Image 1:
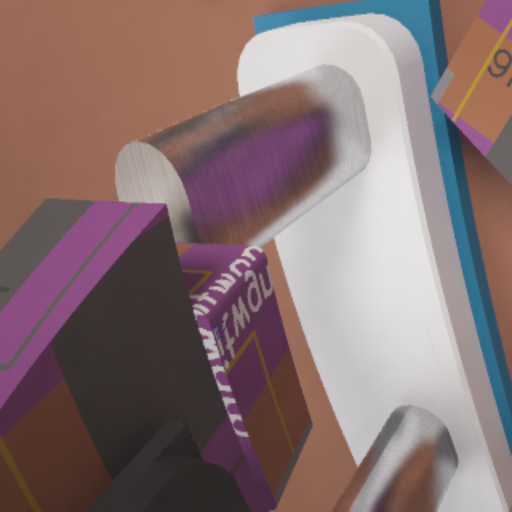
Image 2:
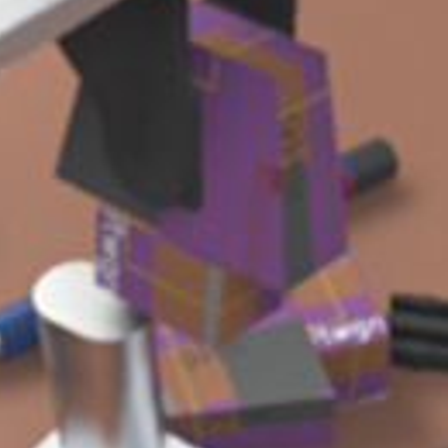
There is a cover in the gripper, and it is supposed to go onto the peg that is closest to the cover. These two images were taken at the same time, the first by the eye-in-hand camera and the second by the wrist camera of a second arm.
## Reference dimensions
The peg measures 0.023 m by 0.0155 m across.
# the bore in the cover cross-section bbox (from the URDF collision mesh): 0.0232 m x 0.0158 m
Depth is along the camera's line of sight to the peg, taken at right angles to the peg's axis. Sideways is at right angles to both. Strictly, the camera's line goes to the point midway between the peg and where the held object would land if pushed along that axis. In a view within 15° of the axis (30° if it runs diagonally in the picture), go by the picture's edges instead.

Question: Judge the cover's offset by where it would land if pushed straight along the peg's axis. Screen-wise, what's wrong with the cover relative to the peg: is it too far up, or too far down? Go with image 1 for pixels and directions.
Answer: It's too far down on the screen.
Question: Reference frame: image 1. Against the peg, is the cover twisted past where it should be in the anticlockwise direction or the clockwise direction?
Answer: clockwise
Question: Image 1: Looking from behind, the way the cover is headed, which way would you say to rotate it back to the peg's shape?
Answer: Counterclockwise.
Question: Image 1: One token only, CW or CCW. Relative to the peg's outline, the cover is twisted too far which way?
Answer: CW
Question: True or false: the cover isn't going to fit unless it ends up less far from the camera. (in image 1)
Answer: False
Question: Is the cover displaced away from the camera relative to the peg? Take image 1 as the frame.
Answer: No
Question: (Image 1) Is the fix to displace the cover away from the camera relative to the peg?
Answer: Yes
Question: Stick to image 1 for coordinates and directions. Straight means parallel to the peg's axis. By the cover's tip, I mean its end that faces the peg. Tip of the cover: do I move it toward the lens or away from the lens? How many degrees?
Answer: Toward the lens, 11°
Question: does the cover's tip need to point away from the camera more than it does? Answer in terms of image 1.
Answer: no
